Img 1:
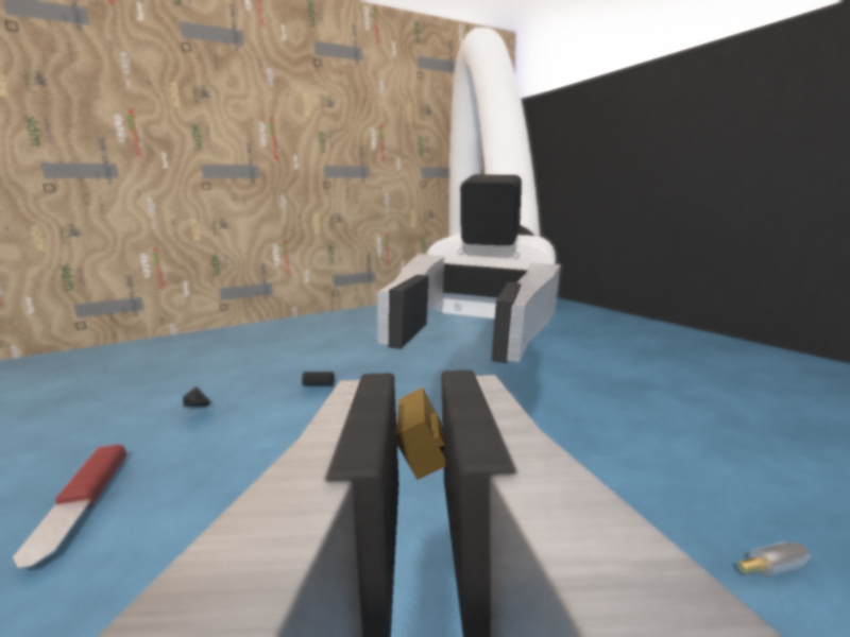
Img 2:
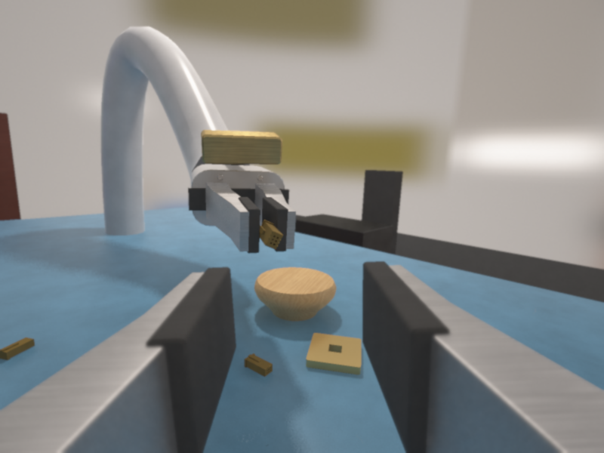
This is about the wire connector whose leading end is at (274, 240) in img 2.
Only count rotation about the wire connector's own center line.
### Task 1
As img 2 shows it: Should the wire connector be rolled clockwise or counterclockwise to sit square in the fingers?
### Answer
counterclockwise
